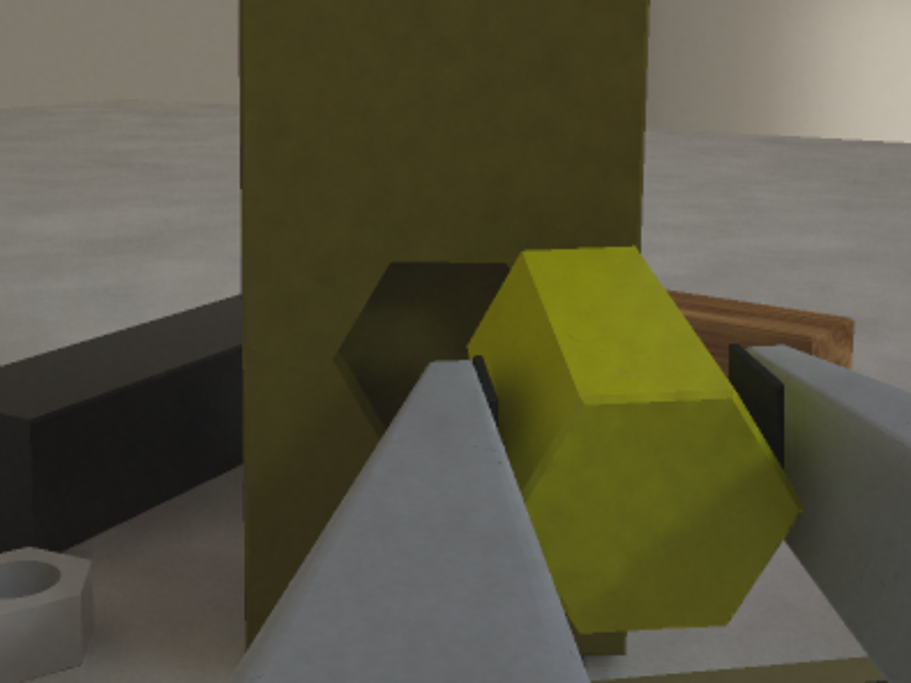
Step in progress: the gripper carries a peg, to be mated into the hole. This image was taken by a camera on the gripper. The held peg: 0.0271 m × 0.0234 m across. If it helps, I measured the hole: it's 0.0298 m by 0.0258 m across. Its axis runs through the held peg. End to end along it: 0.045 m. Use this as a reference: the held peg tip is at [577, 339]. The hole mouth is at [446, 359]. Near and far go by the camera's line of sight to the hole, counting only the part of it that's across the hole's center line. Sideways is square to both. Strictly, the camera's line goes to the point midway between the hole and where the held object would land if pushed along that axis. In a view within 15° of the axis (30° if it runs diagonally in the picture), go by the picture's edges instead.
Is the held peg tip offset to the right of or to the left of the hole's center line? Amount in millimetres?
Right, 16.1 mm
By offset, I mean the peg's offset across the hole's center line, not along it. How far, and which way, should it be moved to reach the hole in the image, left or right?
16.1 mm left
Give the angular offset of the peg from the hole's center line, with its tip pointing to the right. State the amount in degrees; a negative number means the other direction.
+3
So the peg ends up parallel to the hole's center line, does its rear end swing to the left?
No
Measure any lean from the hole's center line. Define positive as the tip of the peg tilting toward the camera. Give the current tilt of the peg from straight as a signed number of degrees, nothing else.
6
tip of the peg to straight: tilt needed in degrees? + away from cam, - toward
+6°
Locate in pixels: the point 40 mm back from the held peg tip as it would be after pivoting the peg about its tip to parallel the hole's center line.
[649, 446]
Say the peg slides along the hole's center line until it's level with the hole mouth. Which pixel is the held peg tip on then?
[564, 318]
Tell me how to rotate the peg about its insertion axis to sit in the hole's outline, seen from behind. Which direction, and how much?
Clockwise, 3 degrees
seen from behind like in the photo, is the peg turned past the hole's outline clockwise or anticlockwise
anticlockwise
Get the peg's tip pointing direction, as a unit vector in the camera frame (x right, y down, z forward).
[-0.03, -0.26, 0.96]
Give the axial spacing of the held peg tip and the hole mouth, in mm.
10.9 mm
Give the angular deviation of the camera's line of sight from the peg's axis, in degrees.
23 deg
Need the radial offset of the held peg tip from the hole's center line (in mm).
16.1 mm
